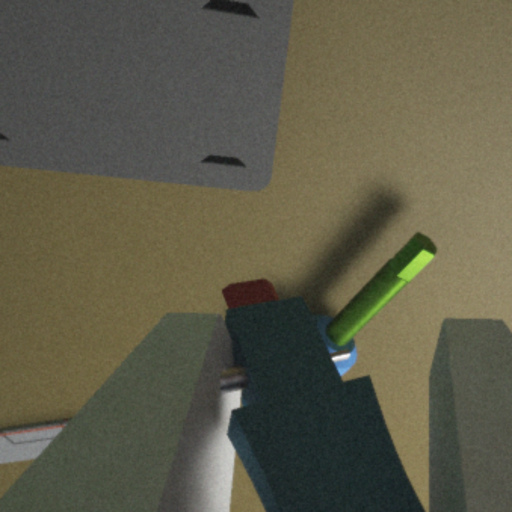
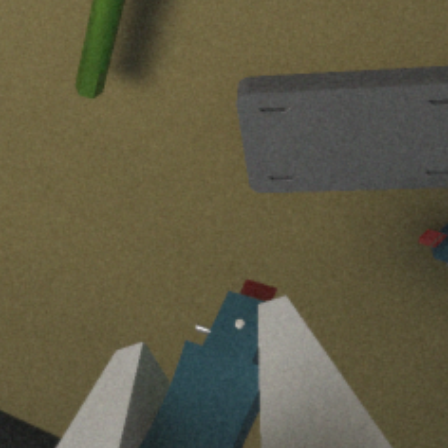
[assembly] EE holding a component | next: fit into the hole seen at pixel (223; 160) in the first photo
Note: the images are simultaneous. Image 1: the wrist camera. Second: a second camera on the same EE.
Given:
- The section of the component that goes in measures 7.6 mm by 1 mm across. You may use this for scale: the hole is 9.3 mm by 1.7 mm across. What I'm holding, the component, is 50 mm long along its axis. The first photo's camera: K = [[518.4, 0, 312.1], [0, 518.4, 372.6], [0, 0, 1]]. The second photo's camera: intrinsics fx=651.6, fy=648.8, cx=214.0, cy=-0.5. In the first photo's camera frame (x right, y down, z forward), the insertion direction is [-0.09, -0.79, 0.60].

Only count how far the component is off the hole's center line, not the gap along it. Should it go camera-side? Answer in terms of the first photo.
No.

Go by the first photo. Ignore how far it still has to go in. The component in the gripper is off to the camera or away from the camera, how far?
To the camera, 9.4 mm.

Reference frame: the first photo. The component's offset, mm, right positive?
4.1 mm

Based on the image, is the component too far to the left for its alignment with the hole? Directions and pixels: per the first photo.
No

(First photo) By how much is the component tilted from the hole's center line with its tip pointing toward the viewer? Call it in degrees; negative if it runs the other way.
7

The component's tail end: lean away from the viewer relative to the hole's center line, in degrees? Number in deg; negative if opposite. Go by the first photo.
7
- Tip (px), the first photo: (247, 283)
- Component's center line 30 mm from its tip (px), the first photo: (329, 475)
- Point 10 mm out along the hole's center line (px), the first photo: (222, 188)
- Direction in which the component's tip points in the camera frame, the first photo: [-0.38, -0.82, 0.42]
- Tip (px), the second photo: (262, 284)
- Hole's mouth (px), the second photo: (274, 110)
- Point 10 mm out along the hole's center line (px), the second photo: (274, 136)
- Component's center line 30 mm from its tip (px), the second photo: (208, 410)
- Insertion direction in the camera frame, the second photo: [0.08, -0.55, 0.83]
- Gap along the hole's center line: 47.2 mm
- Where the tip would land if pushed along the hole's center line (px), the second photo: (265, 135)
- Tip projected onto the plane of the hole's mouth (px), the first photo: (244, 117)
